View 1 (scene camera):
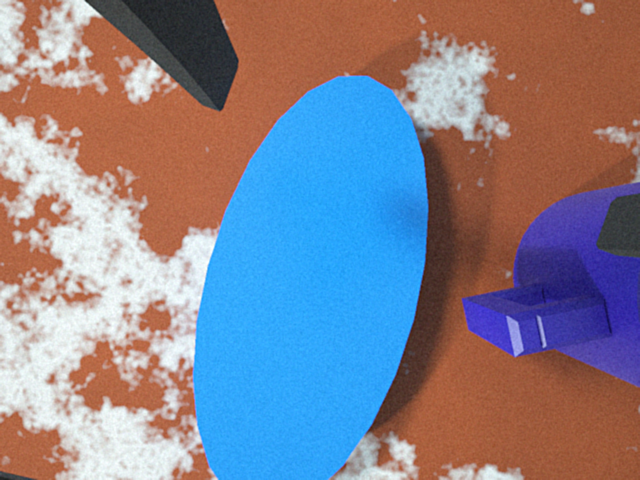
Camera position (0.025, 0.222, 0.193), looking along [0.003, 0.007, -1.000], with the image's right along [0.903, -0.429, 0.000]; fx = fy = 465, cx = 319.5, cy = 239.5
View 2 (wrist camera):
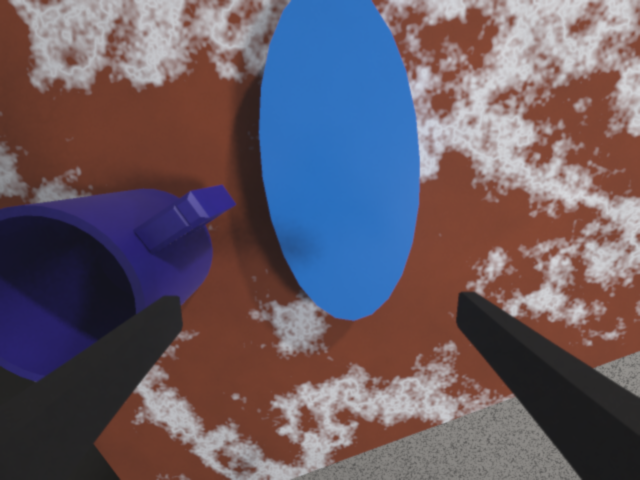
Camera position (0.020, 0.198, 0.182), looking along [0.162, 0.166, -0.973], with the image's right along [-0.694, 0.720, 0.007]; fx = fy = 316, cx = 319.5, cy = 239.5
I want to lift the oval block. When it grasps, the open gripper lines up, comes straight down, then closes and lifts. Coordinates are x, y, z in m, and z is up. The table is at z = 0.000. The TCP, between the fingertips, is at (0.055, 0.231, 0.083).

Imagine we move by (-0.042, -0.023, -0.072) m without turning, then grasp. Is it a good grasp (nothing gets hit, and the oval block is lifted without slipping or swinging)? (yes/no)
yes

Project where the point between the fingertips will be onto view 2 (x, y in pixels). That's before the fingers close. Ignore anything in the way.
(342, 169)

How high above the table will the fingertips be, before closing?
0.011 m

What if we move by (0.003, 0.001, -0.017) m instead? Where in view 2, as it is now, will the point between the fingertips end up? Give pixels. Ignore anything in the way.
(315, 296)

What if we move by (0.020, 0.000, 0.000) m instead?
(280, 346)

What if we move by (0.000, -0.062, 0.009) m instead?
(160, 182)

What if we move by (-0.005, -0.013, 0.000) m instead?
(300, 273)

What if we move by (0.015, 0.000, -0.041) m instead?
(296, 292)

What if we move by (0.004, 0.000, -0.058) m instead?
(313, 264)

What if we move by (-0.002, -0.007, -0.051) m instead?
(312, 251)

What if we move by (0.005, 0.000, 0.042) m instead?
(304, 411)
